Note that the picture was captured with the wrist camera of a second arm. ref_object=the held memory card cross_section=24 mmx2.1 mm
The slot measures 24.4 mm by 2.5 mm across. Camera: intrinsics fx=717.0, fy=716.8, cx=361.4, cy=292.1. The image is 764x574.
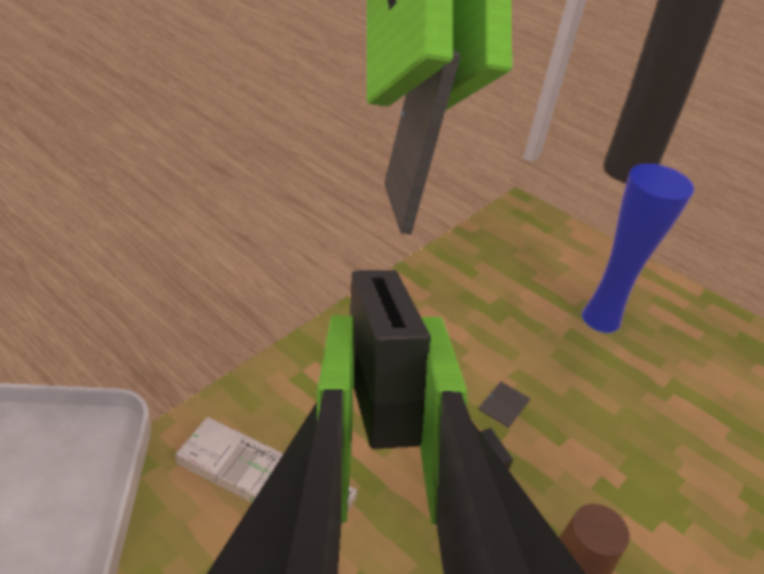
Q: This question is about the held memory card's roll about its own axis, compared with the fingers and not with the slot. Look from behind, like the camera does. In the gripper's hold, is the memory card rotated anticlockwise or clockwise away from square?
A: It's rotated clockwise by 12 degrees.

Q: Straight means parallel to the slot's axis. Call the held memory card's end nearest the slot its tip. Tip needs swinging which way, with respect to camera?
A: Toward the camera.

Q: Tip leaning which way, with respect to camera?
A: Away from the camera.

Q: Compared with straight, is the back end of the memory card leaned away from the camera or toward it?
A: Toward the camera

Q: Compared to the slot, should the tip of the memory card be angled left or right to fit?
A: Right.

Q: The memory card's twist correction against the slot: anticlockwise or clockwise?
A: The twist correction is anticlockwise.

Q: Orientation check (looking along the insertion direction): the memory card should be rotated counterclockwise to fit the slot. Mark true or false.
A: True

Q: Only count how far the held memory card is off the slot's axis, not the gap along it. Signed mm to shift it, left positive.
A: 0.6 mm

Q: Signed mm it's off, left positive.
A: -0.6 mm

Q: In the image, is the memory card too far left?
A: No

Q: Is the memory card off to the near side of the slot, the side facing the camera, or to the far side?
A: far
